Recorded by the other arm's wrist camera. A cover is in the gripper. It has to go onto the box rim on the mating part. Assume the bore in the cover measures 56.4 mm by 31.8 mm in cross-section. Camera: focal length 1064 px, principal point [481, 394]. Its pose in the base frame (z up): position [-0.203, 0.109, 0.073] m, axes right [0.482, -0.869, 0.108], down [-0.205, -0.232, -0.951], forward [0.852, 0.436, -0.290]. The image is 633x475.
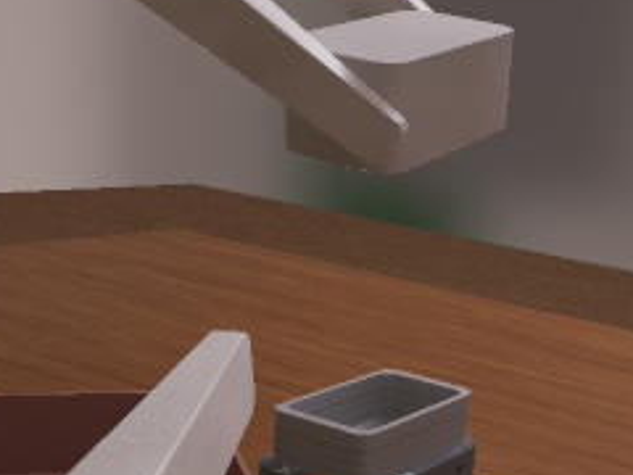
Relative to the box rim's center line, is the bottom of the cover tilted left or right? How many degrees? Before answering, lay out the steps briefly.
Bottom at [400, 136]
20 mm back along its center line: [403, 55]
If it were straight, that would be at [407, 54]
The difference has a component of 4.1 px left
At about 4.07 px/mm, that's 4.1 / 4.07 = 1.0 mm
Its tail end leans asin(1.0 / 20) = 3° that way, so its bottom points right
Answer: Right, 3°
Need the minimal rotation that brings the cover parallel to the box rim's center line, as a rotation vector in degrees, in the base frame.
[-5, 12, 0]
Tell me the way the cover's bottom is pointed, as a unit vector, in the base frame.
[0.21, 0.08, -0.97]
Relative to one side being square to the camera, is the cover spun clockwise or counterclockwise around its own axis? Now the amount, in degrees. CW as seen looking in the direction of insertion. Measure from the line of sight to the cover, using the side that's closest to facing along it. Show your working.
Across its bottom, its midline runs from [346, 122] to [457, 150]
Square to the camera, that would run from [333, 132] to [466, 139]
So it's rolled about 33° clockwise
Answer: Clockwise, 33°
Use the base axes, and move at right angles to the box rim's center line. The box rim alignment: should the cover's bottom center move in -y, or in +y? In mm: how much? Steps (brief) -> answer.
Move right ≈ 0.0 mm, along [0.54, -0.84, 0.00]
Move away from the camera ≈ -4.4 mm, along [0.84, 0.54, 0.00]
y: 0.0 × -0.84 + -4.4 × 0.54 = -2.4 mm
Answer: -y, 2.4 mm
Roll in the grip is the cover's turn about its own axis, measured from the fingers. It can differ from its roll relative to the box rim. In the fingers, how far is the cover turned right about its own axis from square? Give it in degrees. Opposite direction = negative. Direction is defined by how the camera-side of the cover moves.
-15
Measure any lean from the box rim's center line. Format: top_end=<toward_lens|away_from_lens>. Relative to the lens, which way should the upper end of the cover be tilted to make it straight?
top_end=away_from_lens
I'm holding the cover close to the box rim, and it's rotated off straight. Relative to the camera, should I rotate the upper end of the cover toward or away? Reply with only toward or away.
away
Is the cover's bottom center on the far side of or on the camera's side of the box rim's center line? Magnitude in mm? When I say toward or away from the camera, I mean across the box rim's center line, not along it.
Unclear from this view: somewhere between 2.0 mm to the far side and 13.0 mm to the far side. A closer look or another angle would help.
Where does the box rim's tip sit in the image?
[378, 398]
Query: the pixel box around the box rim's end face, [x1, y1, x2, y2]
[267, 367, 476, 437]
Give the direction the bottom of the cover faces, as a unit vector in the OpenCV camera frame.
[-0.07, 0.86, 0.50]
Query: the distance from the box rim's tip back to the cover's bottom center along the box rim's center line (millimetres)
69.0 mm
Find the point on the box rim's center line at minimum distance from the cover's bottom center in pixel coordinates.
[400, 137]
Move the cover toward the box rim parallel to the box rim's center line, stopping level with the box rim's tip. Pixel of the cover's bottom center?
[378, 394]
